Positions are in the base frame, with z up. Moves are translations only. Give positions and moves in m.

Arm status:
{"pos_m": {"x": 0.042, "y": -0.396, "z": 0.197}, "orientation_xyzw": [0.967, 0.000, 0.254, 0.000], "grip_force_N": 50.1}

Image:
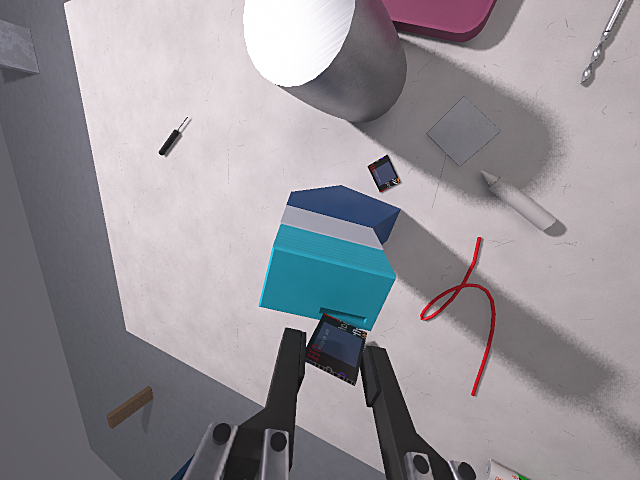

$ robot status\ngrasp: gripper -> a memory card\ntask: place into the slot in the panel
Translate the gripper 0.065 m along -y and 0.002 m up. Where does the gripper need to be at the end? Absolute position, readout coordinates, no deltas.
{"x": 0.042, "y": -0.461, "z": 0.199}
